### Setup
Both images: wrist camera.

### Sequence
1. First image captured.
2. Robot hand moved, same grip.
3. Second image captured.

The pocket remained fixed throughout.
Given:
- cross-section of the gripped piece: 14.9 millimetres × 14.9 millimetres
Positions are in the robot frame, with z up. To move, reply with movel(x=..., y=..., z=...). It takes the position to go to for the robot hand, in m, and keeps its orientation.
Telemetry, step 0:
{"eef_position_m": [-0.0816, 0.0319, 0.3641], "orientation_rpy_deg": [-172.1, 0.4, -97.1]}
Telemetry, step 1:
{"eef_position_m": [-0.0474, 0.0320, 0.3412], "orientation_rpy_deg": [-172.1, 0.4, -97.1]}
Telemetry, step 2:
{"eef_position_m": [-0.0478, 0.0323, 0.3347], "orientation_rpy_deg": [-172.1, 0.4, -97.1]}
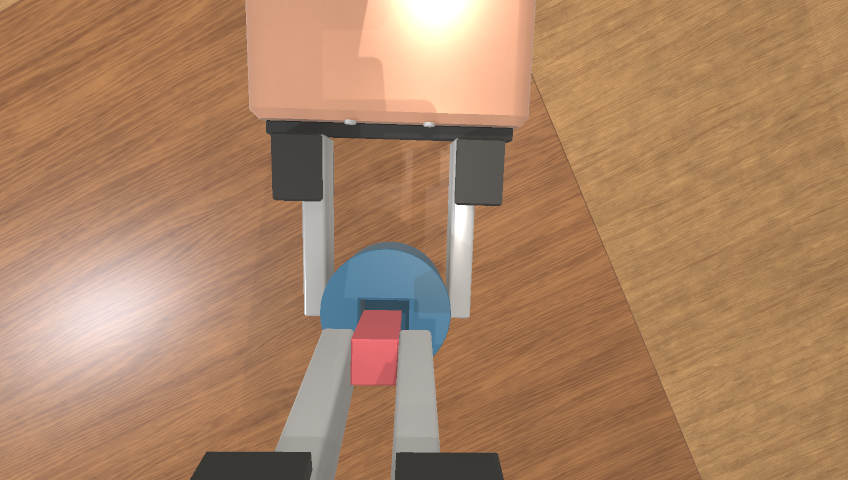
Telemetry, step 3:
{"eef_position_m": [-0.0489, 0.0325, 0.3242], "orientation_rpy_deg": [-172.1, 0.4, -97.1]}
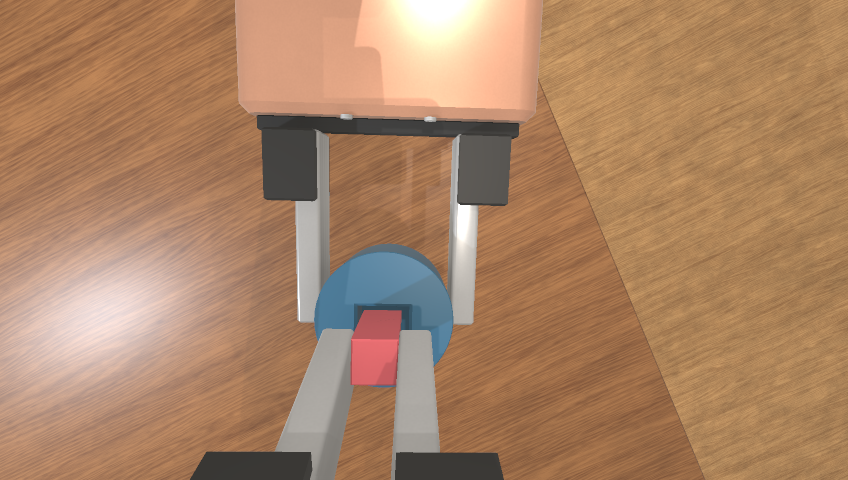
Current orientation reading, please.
[-172.1, 0.4, -97.1]
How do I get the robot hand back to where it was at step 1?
movel(x=-0.0474, y=0.0320, z=0.3412)
